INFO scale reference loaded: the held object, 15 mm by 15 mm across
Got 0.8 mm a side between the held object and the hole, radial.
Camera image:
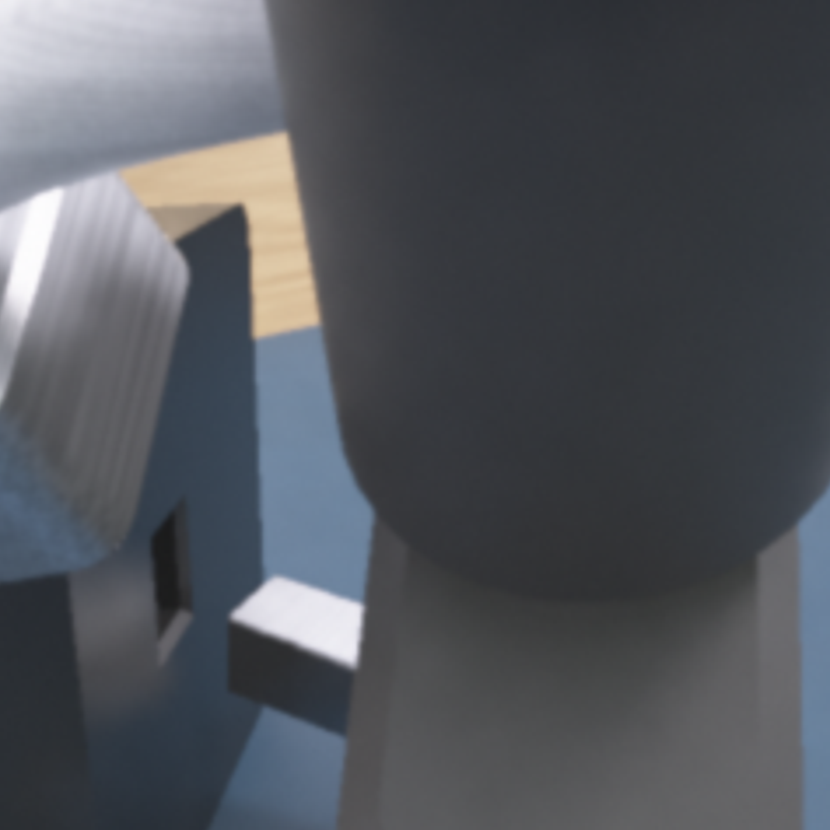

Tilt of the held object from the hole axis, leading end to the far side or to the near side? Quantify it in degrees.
14° to the far side

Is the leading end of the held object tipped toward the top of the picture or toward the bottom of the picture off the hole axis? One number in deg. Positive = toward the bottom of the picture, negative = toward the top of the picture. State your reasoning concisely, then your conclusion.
Leading end at (252, 634)
10 mm back along its center line: (306, 654)
If it were straight, that would be at (314, 636)
The difference has a component of 17.4 px toward the bottom of the picture
At about 6.3 px/mm, that's 17.4 / 6.3 = 2.8 mm
Its tail end leans asin(2.8 / 10) = 16° that way, so its leading end points toward the top of the picture
So: -16

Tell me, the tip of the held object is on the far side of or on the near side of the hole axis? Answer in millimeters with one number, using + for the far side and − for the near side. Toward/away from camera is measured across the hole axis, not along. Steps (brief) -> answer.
Leading end at (252, 634), hole at (173, 578)
Gap along the axis ≈ 7.9 mm
Pushed straight in, it lands at (205, 632)
Its miss has a component of 34.1 px to the far side
Scale that way ≈ 1.62 px/mm
Offset = 34.1 / 1.62 = 21.0 mm
So: 21.0

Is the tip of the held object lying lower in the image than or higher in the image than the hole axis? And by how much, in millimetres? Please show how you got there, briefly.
Leading end at (252, 634), hole at (173, 578)
Gap along the axis ≈ 7.9 mm
Pushed straight in, it lands at (205, 632)
Its miss has a component of 52.0 px toward the bottom of the picture
Scale that way ≈ 6.46 px/mm
Offset = 52.0 / 6.46 = 8.0 mm
So: 8.0 mm lower

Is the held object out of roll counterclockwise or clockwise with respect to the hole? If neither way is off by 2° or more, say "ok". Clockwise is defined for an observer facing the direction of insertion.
Counterclockwise

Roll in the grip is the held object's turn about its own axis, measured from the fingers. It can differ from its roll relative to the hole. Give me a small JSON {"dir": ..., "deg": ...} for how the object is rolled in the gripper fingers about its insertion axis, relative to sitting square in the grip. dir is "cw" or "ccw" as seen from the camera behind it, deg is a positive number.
{"dir": "cw", "deg": 30}
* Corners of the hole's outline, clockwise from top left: (183, 506), (190, 609), (162, 653), (153, 544)
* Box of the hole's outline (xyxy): [153, 506, 190, 653]
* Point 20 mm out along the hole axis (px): (307, 583)
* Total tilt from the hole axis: 21°
